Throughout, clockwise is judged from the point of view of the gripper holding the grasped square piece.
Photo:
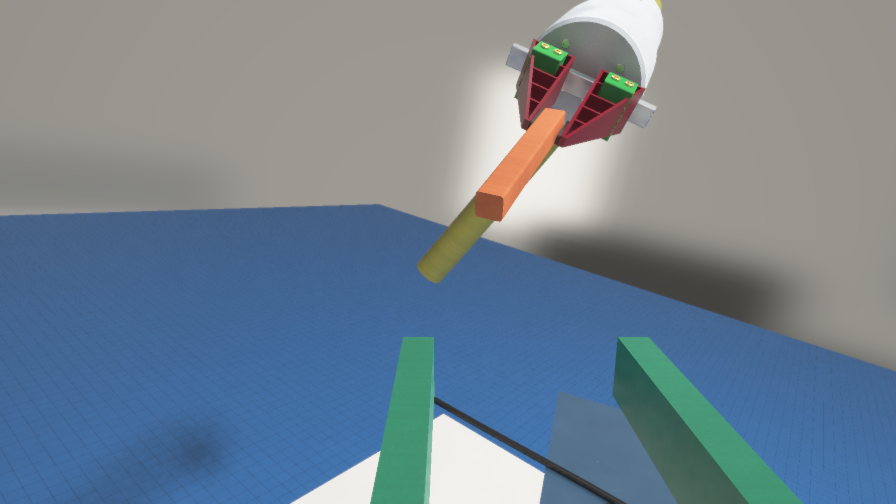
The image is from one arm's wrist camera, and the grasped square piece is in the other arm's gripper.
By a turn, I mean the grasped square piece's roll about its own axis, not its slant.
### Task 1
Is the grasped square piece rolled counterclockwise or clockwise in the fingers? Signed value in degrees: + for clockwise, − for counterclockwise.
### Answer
17
